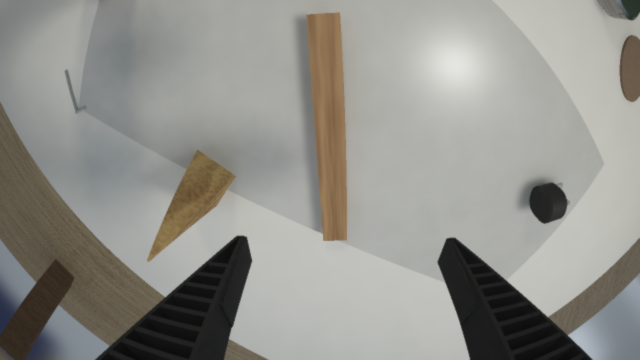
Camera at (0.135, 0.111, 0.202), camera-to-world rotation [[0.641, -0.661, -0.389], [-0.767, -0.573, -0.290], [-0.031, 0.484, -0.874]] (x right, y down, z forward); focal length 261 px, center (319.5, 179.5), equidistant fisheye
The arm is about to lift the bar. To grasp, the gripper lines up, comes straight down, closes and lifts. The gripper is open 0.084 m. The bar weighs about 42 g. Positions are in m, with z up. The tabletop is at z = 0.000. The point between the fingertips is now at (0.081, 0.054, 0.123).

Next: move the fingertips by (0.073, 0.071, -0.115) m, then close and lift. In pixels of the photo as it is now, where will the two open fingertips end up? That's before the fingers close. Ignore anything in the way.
(272, 17) and (391, 19)

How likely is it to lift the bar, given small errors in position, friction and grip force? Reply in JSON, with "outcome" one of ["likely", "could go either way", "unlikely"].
{"outcome": "likely"}

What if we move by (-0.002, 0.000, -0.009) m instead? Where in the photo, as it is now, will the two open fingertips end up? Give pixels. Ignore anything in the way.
(252, 237) and (431, 239)

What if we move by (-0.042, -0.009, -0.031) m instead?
(240, 257) and (377, 261)

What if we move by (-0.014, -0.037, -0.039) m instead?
(305, 246) and (435, 245)

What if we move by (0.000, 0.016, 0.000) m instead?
(218, 229) and (422, 234)

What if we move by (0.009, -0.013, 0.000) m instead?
(285, 253) and (469, 250)

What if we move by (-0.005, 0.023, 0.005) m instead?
(195, 232) and (405, 240)

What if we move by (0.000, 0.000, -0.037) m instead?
(267, 201) and (419, 204)
